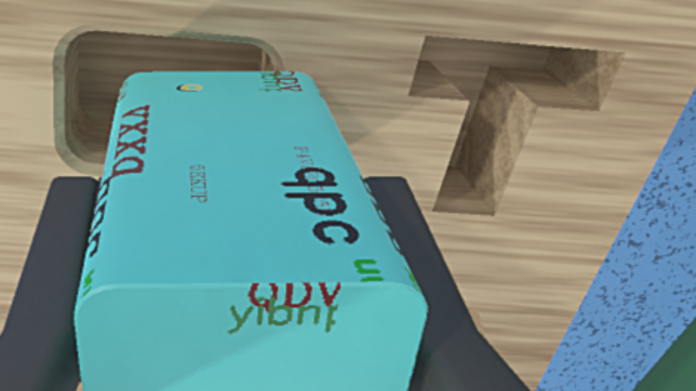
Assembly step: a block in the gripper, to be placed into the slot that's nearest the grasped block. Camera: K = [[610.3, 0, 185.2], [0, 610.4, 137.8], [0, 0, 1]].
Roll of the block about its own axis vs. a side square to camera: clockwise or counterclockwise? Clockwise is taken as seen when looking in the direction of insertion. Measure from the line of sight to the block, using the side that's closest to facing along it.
Clockwise
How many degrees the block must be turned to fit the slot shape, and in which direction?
5° clockwise
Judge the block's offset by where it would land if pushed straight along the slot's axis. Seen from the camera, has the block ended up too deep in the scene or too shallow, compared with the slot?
Too deep
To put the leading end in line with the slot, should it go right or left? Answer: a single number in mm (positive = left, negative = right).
10.6
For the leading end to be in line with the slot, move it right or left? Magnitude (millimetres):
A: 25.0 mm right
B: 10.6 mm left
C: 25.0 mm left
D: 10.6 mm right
B
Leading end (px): (217, 133)
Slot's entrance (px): (166, 110)
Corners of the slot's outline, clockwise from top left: (62, 30), (280, 48), (257, 179), (63, 166)
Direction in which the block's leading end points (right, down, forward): [-0.01, -0.48, 0.88]
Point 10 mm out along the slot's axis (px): (165, 132)
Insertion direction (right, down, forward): [-0.01, -0.48, 0.88]
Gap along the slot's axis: 3.1 mm
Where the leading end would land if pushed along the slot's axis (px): (217, 126)
